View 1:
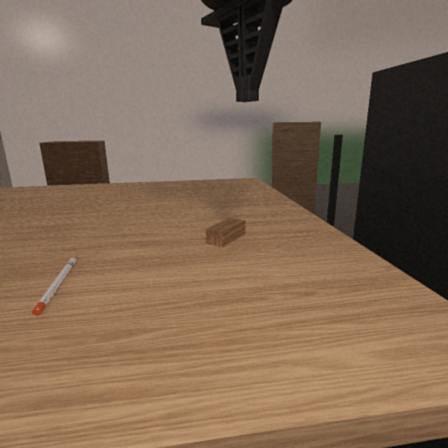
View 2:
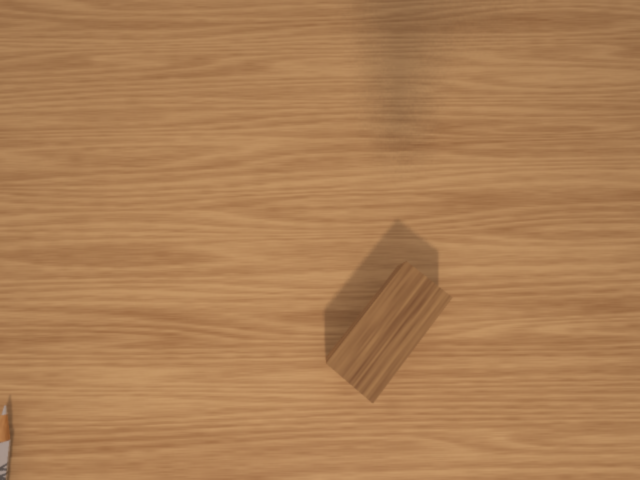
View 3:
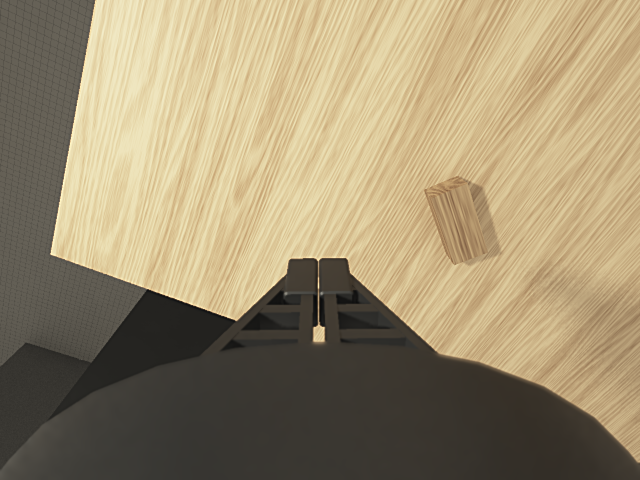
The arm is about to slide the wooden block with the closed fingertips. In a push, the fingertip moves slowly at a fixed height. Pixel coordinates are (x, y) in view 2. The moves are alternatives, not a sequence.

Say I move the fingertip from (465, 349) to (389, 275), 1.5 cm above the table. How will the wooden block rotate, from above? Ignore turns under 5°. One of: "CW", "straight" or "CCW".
CCW

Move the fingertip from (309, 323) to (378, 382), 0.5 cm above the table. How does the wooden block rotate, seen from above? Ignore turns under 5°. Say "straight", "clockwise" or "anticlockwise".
anticlockwise

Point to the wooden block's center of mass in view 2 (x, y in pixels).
(386, 328)

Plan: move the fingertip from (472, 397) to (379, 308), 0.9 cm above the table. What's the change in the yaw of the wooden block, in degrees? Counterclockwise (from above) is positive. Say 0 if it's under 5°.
49

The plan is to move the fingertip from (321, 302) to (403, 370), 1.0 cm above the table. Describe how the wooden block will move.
It slides, and turns counterclockwise by about 60° (seen from above).

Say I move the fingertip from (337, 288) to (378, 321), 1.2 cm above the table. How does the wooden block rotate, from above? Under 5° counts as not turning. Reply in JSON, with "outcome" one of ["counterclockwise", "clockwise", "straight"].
{"outcome": "straight"}
